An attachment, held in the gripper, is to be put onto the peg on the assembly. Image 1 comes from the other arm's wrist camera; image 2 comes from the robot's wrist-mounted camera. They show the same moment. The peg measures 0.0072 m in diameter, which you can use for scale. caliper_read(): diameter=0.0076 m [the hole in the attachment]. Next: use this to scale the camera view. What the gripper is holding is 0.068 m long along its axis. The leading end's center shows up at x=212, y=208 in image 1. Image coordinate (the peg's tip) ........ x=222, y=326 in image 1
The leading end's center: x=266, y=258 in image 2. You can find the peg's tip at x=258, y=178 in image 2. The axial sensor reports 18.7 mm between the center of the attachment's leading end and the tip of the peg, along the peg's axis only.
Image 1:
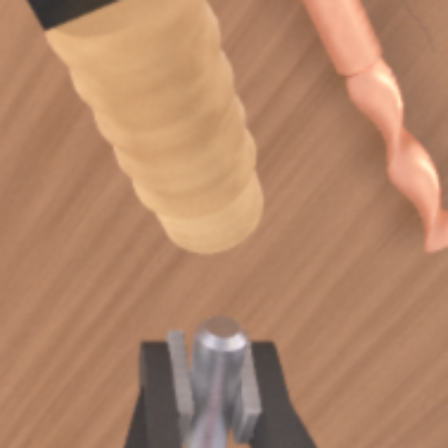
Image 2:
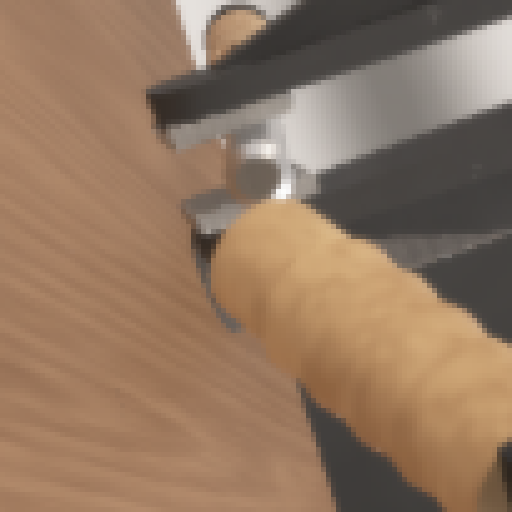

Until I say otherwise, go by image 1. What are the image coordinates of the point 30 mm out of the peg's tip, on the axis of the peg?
x=254, y=131

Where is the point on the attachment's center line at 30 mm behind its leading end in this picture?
x=145, y=55

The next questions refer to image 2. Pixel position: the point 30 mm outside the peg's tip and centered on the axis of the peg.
x=269, y=252

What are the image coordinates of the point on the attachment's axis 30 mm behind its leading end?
x=459, y=413

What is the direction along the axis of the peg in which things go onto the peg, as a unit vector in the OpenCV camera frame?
[-0.12, -0.34, 0.93]

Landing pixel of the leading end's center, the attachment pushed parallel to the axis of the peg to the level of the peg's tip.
x=260, y=211

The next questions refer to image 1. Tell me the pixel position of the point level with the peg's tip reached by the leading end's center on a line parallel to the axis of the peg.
x=196, y=322

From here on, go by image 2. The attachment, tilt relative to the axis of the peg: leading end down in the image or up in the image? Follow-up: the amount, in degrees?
up, 14.0 degrees

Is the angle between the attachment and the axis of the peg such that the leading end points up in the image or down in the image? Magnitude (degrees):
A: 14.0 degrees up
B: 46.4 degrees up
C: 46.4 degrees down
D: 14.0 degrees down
A

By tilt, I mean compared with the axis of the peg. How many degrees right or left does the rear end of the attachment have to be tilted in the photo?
29.9° left.

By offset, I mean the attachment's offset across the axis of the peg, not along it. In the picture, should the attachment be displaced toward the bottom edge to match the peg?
No

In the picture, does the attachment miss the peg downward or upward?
It misses downward in the picture.
